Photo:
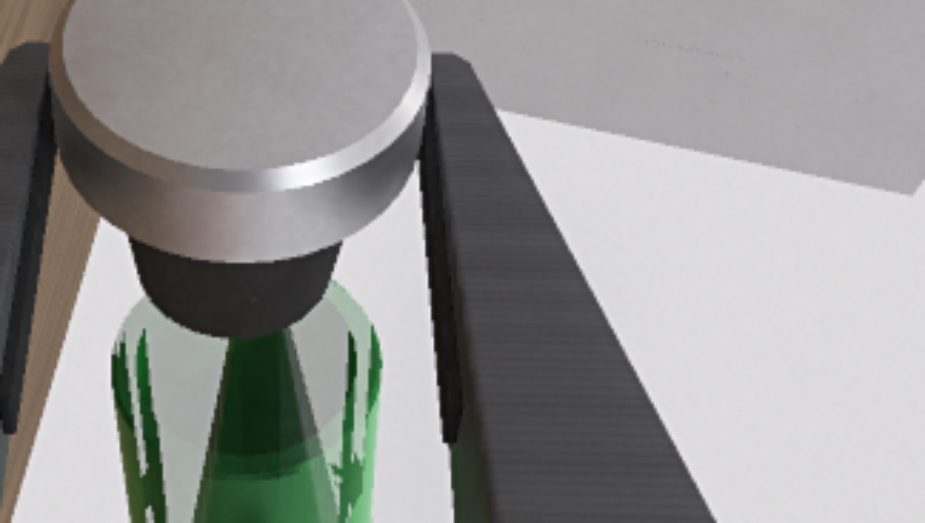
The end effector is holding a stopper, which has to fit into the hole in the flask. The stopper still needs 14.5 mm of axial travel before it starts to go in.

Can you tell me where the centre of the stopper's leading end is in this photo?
x=234, y=258
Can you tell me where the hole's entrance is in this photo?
x=246, y=358
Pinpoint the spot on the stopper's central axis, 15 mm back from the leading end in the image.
x=238, y=127
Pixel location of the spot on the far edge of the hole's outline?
x=243, y=270
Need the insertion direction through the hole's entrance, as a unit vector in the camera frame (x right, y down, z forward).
[0.01, 0.73, 0.69]
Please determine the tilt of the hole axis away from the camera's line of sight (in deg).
35°
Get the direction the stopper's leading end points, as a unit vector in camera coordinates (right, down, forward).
[-0.03, 0.73, 0.69]
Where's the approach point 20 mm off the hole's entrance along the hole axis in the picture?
x=241, y=205
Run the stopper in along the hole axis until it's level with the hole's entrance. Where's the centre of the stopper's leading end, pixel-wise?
x=238, y=364
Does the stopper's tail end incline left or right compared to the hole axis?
Right
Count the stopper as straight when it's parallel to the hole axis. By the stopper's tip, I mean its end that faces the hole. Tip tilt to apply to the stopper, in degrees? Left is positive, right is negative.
-2°
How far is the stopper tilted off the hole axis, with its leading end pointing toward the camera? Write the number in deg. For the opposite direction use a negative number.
0
